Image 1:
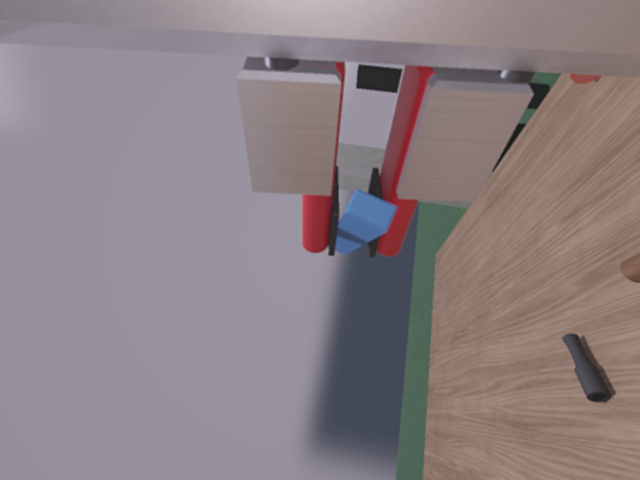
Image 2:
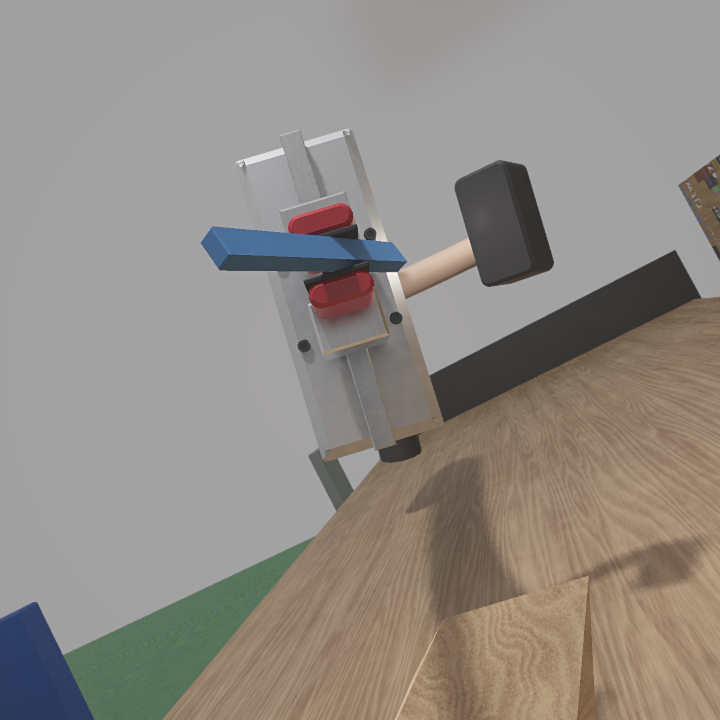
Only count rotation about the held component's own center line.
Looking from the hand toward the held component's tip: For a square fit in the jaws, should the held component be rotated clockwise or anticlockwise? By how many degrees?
22 degrees anticlockwise
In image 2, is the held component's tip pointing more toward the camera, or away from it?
Toward
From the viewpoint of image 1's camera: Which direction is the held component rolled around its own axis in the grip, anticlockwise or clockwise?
Clockwise
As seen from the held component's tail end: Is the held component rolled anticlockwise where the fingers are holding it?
No
